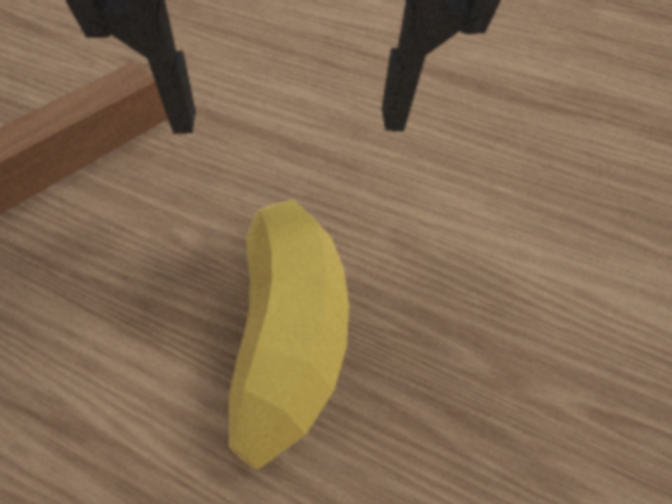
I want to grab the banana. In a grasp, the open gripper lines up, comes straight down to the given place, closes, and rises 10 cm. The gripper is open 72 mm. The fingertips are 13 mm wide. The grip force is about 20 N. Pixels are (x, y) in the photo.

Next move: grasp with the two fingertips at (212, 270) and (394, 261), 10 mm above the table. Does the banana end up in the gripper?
Yes
